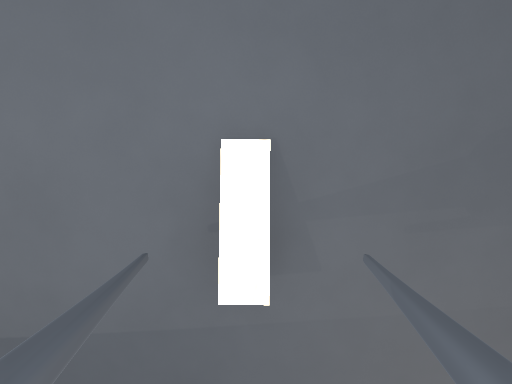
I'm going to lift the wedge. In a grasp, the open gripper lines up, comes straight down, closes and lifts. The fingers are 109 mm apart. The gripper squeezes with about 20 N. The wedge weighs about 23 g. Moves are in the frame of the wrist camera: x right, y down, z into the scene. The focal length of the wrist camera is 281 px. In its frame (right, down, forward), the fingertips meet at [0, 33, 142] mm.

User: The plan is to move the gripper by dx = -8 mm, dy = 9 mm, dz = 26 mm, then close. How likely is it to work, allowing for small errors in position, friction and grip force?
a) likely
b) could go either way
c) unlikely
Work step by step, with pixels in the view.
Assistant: Open fingertips: [152, 261] and [334, 262]
Their height above the table: 5 mm
Way in: clear.
The fingers overlap it by 22 mm from their tips.
Width at the pads: 26 mm
Once gripped, the pads press on it head-on.
Weight: about 23 g
Center of mass: [245, 236], 19 mm horizontally from the middle of where it's gripped
The pads can hold that.
Answer: a
